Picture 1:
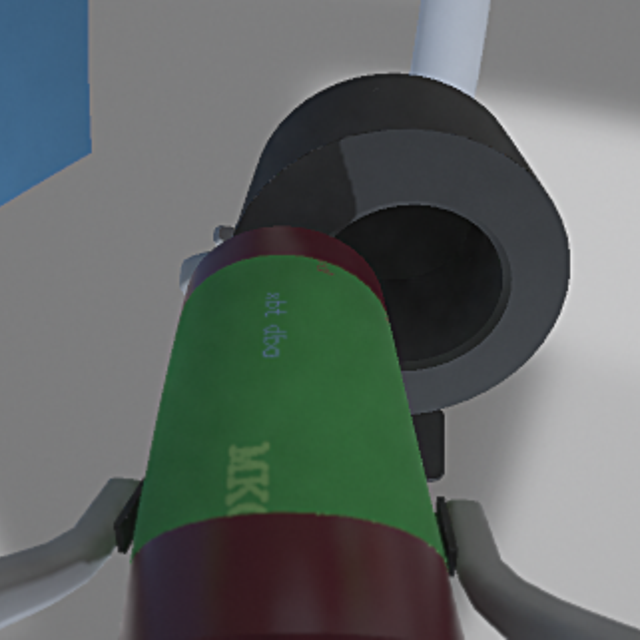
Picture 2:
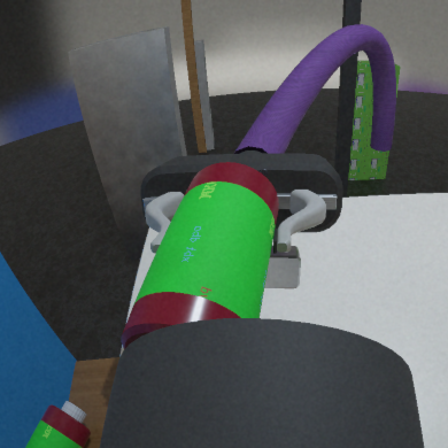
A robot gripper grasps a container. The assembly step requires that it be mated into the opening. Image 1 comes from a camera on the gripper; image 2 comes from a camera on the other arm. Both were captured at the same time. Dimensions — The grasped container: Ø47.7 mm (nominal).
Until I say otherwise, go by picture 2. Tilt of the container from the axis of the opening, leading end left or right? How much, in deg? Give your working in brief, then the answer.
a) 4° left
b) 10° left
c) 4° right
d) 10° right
Leading end at (183, 365)
50 mm back along its center line: (213, 261)
If it were straight, that would be at (204, 260)
The difference has a component of 8.8 px right
At about 2.28 px/mm, that's 8.8 / 2.28 = 3.9 mm
Its rear end leans asin(3.9 / 50) = 4° that way, so its leading end points left
So: a
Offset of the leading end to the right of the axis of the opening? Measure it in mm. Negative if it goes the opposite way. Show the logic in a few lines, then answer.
Leading end at (183, 365), opening at (271, 398)
Gap along the axis ≈ 11.7 mm
Pushed straight in, it lands at (178, 396)
Its miss has a component of 93.2 px left
Scale that way ≈ 3.08 px/mm
Offset = 93.2 / 3.08 = 30.3 mm
So: -30.3
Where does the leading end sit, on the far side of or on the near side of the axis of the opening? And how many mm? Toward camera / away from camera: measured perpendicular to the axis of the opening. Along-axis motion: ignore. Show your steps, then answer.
Picture 2: leading end at (183, 365), opening at (271, 398)
Picture 1: leading end at (284, 308), opening at (409, 294)
Let g be the gap along the axis, d the offset away from picture 2's camera, and s the offset to the right in picture 2
s ≈ -30.3 mm
In picture 2 it looks 9.4 mm out along the axis: 0.94 g - 0.35 d - 0.05 s = 9.4
In picture 1 it looks -0.7 mm out along the axis: 0.58 g - 0.81 d + 0.01 s = -0.7
Solving: g = 11.7 mm, d = 8.9 mm
So: far side, 8.9 mm
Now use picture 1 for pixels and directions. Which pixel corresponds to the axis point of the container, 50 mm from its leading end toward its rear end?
(285, 472)
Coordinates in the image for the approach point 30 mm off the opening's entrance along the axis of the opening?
(421, 371)
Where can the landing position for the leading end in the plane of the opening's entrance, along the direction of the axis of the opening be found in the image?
(288, 281)
